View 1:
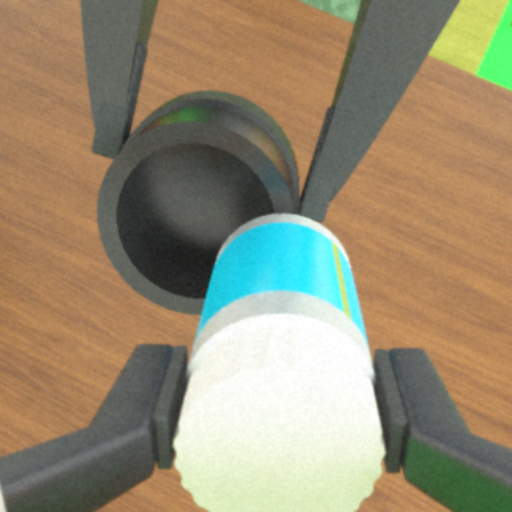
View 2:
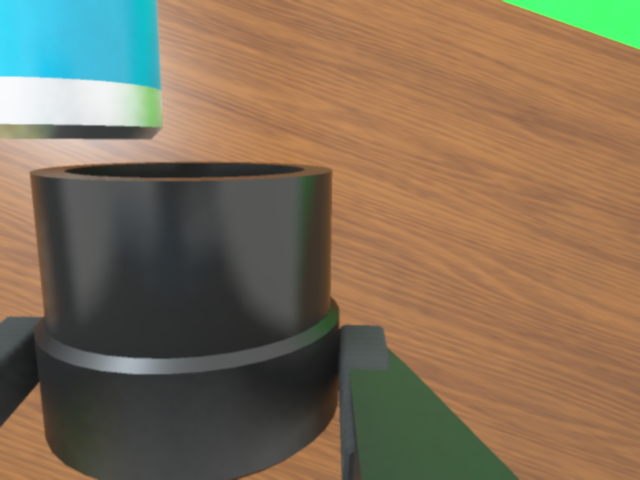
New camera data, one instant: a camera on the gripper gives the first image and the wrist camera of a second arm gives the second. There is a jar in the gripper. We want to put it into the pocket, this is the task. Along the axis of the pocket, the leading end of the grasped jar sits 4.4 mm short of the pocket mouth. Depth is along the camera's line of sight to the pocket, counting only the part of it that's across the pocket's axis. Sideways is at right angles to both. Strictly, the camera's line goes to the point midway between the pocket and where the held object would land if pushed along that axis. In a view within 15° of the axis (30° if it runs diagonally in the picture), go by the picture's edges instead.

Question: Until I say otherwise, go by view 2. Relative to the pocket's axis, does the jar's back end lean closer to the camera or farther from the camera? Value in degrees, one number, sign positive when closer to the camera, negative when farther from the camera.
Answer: 0

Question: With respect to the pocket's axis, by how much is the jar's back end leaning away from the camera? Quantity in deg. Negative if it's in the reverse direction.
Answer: 0

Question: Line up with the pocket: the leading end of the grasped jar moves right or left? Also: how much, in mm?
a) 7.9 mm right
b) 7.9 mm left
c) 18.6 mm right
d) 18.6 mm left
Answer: c

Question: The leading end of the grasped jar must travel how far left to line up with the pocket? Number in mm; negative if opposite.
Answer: -18.6

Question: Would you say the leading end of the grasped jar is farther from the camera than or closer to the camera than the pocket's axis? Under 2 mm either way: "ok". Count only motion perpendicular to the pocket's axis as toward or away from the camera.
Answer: Farther
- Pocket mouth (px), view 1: (196, 225)
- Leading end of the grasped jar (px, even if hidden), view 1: (282, 277)
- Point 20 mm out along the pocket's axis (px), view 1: (184, 256)
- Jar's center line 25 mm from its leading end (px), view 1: (281, 327)
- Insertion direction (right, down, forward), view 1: [0.01, -0.49, 0.87]
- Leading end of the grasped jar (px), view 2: (65, 138)
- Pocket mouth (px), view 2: (190, 168)
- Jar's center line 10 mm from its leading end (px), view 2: (60, 75)
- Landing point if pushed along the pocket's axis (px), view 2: (68, 165)
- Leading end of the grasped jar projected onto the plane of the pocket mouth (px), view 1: (282, 270)
